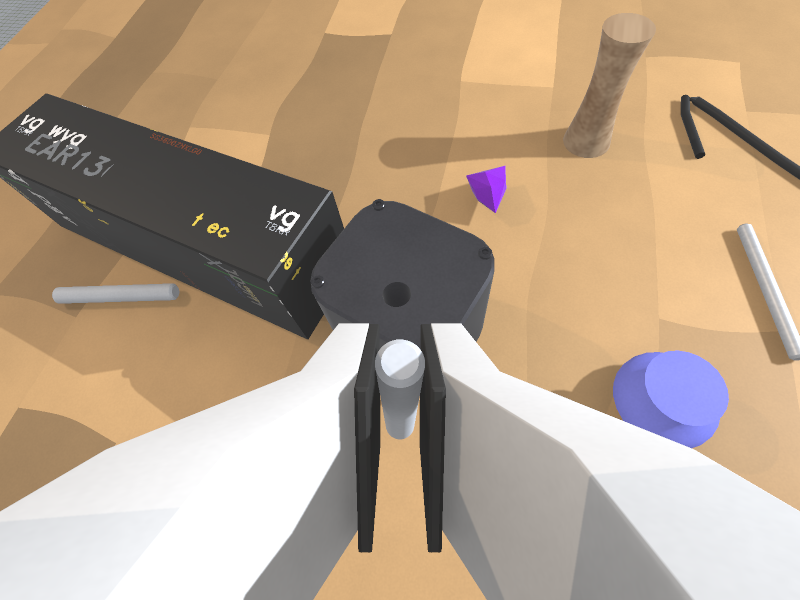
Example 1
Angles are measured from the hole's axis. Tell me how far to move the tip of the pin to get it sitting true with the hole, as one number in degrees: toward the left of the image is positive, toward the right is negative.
-4°

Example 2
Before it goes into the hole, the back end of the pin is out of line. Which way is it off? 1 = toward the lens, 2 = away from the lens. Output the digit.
1

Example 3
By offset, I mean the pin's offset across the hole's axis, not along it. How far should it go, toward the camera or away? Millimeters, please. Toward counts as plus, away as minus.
-38.1 mm

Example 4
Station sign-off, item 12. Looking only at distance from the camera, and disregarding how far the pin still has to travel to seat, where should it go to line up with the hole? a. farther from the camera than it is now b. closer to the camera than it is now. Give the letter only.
a
